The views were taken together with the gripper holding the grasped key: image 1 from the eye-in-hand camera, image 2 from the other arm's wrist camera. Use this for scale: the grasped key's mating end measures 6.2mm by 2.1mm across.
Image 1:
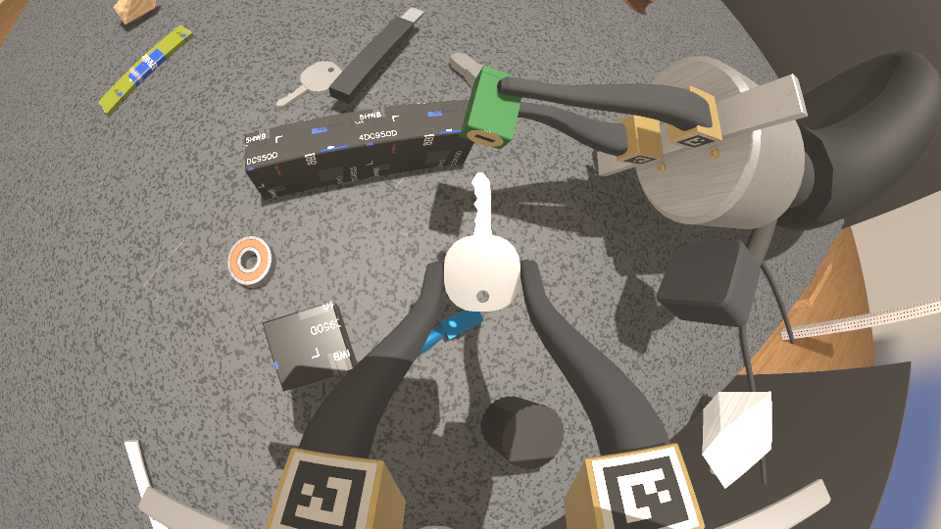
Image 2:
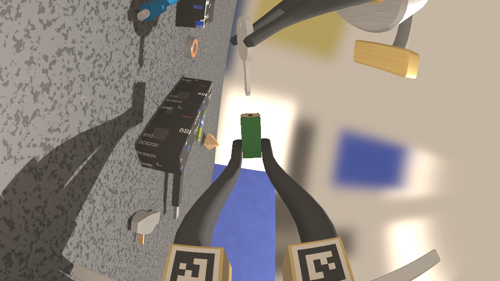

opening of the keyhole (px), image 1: [485, 138]
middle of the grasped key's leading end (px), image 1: [480, 173]
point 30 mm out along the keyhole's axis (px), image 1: [464, 226]
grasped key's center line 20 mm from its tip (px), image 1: [481, 235]
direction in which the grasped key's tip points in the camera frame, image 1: [-0.02, -1.00, -0.04]
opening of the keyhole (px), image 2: [250, 115]
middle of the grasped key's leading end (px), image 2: [247, 95]
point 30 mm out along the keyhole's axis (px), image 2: [248, 64]
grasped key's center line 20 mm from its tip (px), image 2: [245, 60]
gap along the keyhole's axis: 12 mm
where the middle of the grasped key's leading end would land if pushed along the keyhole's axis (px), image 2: [248, 115]
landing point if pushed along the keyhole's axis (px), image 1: [487, 140]
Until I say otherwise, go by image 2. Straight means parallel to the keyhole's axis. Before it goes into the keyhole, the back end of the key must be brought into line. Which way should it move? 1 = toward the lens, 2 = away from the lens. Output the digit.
2
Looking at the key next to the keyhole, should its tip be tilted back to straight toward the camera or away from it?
Its tip should be tilted back toward the camera.
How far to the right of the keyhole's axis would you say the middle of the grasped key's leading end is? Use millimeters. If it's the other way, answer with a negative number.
-1
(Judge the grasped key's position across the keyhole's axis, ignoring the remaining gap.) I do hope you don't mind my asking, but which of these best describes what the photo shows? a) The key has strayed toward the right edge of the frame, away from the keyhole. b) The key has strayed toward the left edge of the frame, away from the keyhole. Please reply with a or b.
b
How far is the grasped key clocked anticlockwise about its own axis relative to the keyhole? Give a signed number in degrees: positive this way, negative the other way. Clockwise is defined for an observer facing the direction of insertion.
14
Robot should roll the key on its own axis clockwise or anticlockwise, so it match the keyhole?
clockwise
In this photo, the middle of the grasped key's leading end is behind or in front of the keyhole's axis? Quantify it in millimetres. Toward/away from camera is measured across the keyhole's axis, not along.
1 mm in front
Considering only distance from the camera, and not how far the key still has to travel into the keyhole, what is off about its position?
It is too close to the camera
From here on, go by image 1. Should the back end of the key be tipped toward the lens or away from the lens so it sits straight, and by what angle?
Toward the lens, 4°
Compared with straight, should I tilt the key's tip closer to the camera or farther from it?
Farther from the camera.
